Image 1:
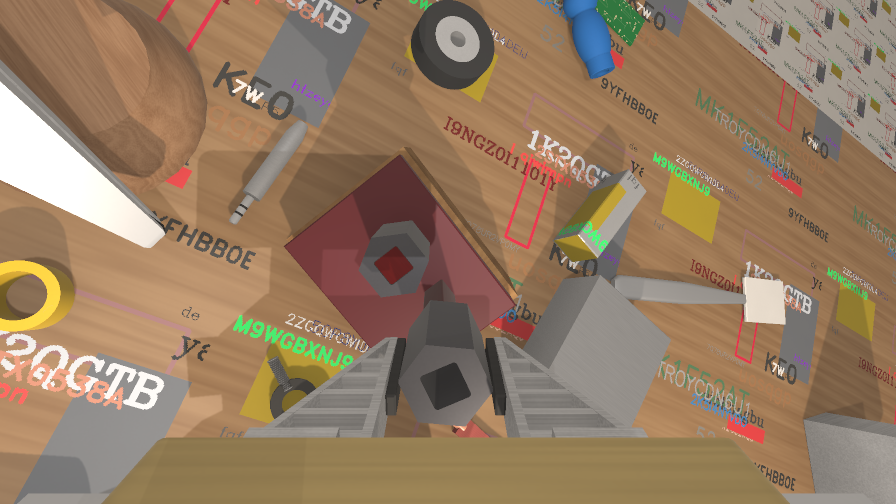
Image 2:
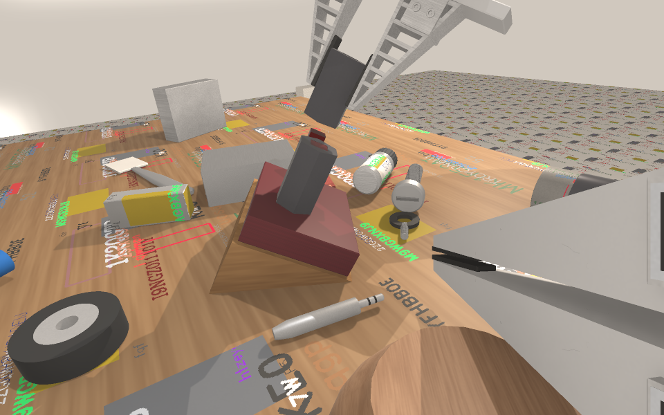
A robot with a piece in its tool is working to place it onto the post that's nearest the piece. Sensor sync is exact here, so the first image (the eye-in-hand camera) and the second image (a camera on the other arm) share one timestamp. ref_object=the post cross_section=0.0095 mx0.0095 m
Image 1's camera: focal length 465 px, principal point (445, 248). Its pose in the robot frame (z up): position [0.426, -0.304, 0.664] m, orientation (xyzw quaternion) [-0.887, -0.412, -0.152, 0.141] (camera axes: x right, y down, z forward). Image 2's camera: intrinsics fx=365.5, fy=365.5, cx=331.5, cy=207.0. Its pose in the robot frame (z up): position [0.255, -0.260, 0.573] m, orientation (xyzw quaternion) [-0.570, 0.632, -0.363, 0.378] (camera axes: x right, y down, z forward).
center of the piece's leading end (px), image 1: (445, 331)
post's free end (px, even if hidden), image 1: (440, 323)
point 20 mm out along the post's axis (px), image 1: (441, 346)
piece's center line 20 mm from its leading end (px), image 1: (445, 356)
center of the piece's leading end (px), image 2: (321, 119)
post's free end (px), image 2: (318, 132)
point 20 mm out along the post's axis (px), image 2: (331, 100)
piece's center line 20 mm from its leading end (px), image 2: (336, 87)
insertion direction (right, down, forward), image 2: [-0.40, 0.83, 0.39]
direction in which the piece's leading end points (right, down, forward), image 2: [-0.42, 0.82, 0.39]
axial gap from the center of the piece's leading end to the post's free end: 7.7 mm
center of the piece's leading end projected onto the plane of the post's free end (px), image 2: (316, 131)
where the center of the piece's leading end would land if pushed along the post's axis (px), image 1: (445, 323)
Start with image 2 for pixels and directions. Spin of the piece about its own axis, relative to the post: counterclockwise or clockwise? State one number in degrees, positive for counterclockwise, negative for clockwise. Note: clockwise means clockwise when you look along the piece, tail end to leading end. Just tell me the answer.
-13
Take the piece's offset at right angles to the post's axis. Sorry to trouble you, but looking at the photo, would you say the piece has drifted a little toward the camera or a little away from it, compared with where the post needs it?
away
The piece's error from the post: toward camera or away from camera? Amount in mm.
Away from camera, 0.7 mm.
